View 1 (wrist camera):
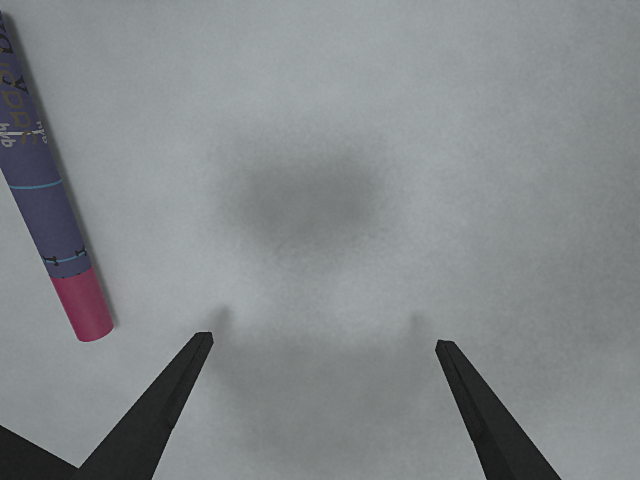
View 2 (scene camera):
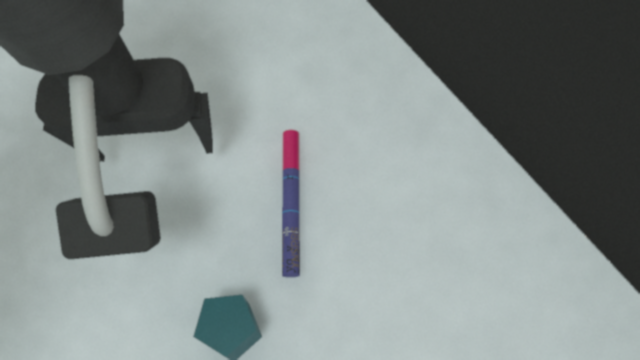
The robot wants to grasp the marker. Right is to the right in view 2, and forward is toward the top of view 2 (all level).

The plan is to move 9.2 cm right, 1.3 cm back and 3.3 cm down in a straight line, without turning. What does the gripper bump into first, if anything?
The marker
